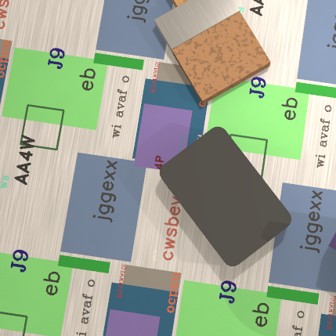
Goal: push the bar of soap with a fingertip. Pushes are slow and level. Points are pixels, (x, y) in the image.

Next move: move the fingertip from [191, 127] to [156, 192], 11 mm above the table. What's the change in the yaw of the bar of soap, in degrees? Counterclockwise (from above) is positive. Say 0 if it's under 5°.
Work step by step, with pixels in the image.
In the image, it goes mostly down.
The center of mass is at [225, 197].
The push's line passes left of the center of mass.
Pushing down, left of the center of mass, turns it counterclockwise.
Answer: 20
